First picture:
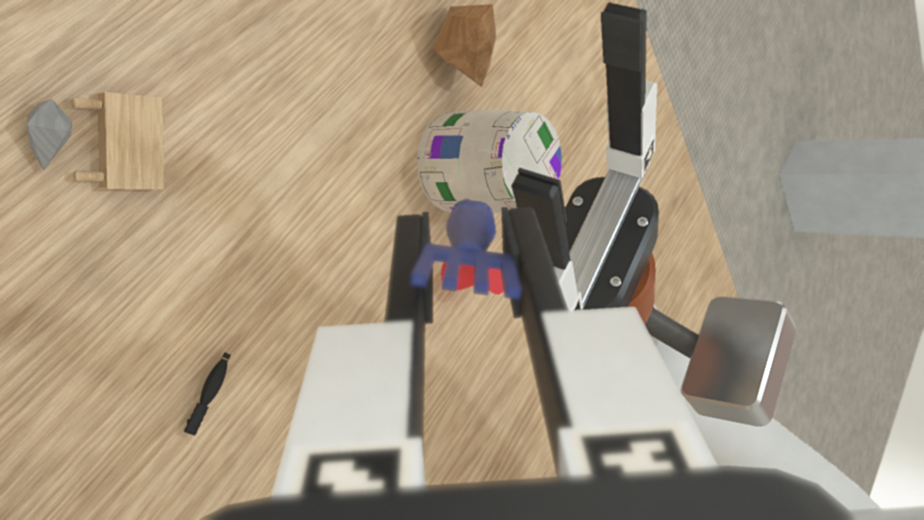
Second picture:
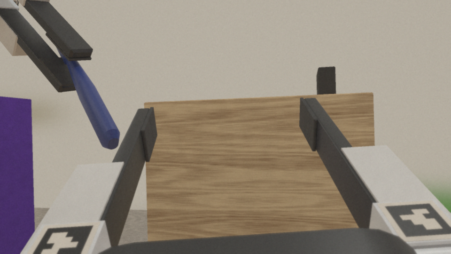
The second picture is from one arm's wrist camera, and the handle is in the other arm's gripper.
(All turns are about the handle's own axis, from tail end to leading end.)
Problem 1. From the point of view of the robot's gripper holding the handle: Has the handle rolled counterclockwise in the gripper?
no
